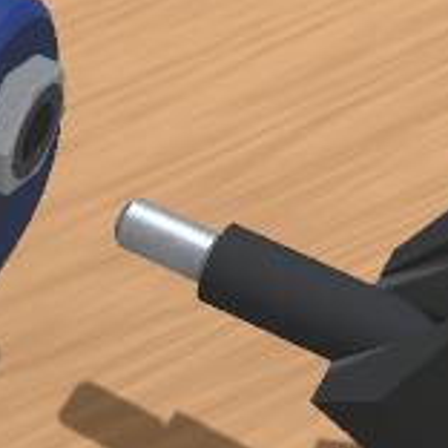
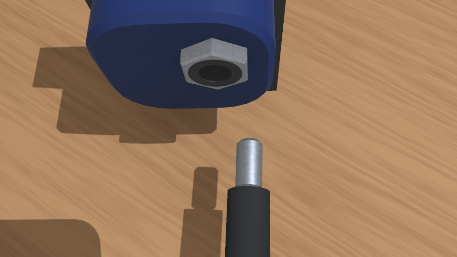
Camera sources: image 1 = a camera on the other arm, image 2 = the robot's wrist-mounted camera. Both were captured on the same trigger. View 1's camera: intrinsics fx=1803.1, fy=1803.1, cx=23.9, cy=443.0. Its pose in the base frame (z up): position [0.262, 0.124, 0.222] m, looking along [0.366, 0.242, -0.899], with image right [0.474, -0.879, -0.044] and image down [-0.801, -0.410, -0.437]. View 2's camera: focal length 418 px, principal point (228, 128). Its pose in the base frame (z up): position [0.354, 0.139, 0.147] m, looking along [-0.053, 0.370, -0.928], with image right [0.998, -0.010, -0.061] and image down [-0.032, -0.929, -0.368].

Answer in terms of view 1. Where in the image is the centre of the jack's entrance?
(37, 131)
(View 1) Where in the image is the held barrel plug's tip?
(123, 219)
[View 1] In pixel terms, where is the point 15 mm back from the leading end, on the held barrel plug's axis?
(251, 277)
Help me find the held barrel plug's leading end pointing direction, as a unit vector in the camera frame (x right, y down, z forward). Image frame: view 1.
[-0.86, -0.43, 0.28]
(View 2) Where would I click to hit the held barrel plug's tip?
(249, 141)
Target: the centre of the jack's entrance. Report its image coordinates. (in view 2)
(215, 73)
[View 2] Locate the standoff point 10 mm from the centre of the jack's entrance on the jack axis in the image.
(214, 125)
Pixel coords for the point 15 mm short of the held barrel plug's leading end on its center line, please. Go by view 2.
(248, 211)
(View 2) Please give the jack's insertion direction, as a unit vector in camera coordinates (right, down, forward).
[0.01, -0.93, 0.37]
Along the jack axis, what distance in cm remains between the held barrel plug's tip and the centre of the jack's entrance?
0.62 cm
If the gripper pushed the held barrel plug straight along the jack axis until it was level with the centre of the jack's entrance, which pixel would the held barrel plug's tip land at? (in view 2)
(249, 114)
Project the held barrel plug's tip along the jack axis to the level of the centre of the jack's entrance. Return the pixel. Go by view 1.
(70, 195)
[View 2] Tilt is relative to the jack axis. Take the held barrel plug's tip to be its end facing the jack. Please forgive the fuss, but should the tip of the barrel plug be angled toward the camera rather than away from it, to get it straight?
Yes
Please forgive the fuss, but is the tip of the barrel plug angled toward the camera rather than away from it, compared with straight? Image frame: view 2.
No
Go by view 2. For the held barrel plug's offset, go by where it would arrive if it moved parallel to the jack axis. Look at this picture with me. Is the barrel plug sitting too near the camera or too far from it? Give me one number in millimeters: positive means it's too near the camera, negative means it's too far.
-18.2 mm
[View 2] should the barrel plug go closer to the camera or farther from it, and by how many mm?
closer to the camera, 18.2 mm
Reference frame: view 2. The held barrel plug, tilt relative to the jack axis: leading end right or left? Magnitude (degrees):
2 deg right
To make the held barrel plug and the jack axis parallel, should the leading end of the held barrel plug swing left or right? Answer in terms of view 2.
left
